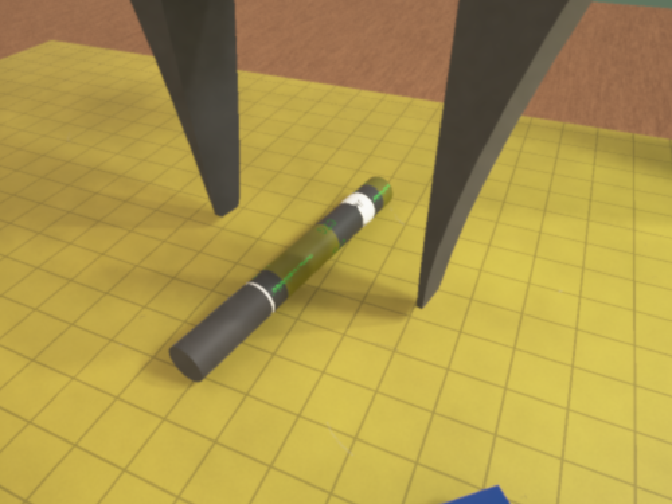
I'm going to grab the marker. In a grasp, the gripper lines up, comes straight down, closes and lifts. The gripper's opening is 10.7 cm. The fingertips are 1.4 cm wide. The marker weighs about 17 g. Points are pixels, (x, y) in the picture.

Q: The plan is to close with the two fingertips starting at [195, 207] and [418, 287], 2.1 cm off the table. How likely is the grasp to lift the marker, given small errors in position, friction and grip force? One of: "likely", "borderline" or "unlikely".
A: unlikely
